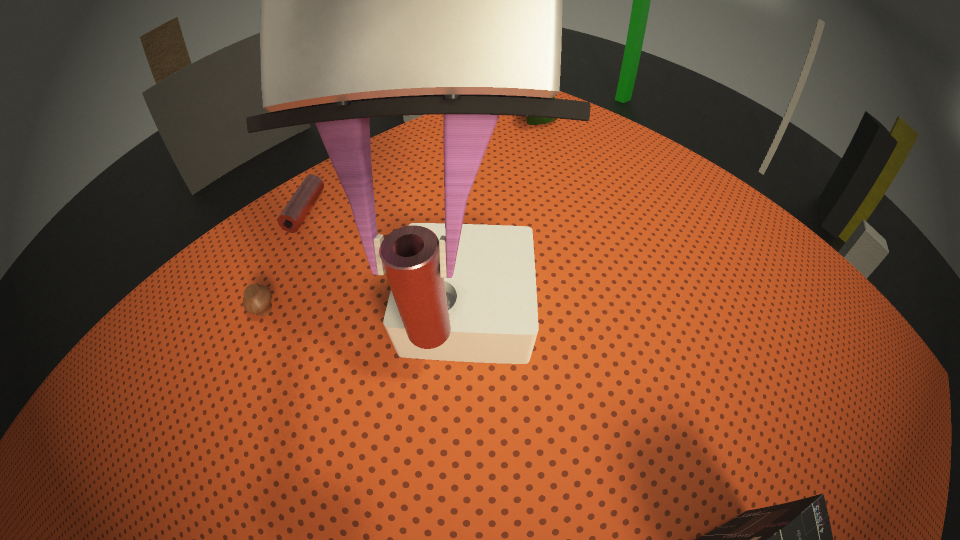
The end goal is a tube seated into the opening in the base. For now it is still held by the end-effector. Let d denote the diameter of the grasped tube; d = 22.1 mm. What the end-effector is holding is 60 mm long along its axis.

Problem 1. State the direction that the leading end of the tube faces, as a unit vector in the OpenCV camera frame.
[0.00, 0.64, 0.77]

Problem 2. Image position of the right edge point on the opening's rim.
(456, 292)

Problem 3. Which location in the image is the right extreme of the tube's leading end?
(450, 324)

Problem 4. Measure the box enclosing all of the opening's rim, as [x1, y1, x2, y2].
[415, 280, 456, 314]

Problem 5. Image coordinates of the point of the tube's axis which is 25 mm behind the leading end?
(421, 300)

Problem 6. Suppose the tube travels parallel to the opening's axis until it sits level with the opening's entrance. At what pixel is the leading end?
(430, 337)

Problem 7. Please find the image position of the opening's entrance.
(436, 296)

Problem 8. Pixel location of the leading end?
(428, 329)

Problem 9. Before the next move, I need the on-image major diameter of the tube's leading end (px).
44 px

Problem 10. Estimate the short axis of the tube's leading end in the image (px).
38 px

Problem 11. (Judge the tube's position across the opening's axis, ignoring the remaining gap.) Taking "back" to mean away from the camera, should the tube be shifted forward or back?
back

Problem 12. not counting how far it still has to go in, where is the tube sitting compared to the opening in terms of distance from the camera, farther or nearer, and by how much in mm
nearer, 24.6 mm

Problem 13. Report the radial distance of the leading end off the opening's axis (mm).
25.7 mm
